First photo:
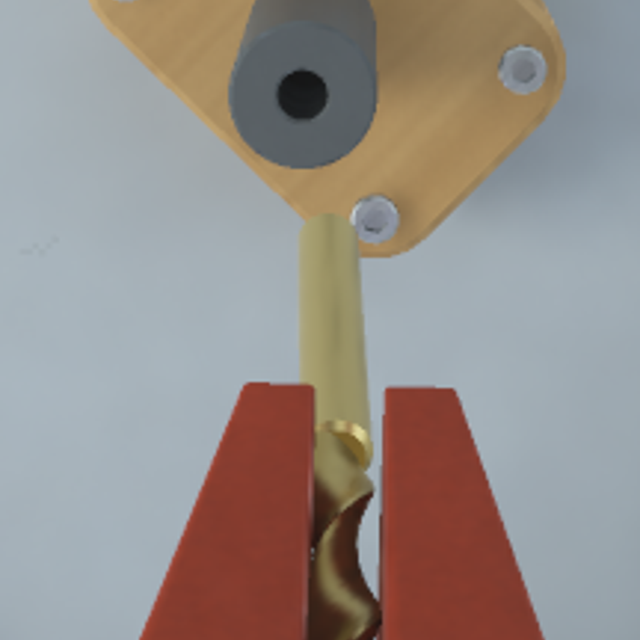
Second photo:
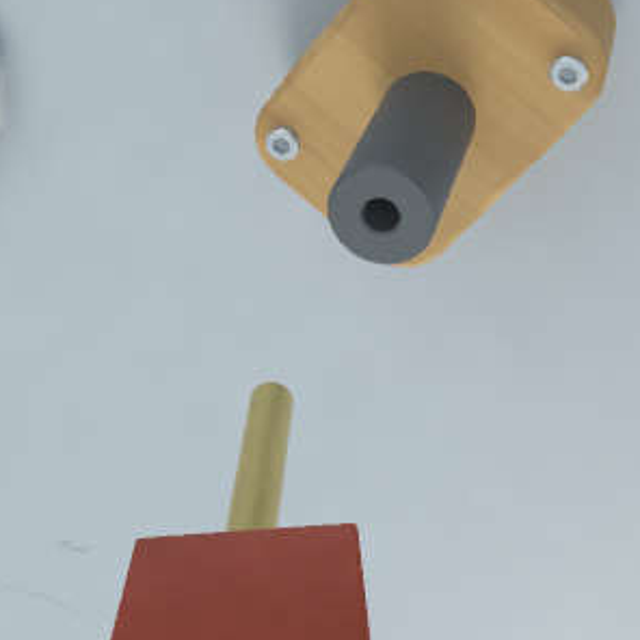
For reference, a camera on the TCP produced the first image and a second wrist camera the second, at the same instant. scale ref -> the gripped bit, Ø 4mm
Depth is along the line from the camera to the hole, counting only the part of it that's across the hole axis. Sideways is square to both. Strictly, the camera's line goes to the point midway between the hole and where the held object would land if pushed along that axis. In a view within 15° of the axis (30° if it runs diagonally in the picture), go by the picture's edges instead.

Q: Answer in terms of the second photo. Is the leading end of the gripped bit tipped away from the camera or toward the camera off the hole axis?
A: Away
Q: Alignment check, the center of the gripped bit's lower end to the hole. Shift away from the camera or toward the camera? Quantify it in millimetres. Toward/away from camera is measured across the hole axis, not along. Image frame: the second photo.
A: Away, 3 mm
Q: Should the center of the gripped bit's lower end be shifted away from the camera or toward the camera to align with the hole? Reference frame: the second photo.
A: Away
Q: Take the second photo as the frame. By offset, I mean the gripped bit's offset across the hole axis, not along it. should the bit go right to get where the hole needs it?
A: yes
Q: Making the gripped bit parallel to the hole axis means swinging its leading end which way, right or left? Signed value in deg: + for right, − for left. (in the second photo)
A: 9.1
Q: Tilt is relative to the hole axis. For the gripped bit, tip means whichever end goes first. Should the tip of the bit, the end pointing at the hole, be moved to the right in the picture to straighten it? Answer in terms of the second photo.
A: Yes
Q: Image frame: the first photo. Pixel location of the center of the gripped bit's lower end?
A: (327, 238)
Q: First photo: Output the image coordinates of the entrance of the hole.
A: (302, 96)
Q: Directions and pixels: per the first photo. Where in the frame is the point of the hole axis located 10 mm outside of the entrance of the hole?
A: (298, 123)
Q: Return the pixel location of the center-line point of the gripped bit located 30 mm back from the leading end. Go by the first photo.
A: (339, 520)
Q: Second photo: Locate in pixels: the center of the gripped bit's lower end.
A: (271, 399)
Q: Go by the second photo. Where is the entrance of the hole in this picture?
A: (380, 216)
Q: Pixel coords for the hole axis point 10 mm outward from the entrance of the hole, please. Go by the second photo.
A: (361, 256)
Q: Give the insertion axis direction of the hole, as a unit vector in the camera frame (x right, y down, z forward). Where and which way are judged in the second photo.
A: [0.29, -0.31, 0.90]
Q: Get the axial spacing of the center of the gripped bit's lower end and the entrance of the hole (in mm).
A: 43 mm
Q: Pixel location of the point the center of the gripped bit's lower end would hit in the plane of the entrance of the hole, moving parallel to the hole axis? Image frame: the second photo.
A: (375, 192)
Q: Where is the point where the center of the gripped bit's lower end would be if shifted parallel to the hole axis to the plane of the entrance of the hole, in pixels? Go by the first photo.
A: (337, 92)
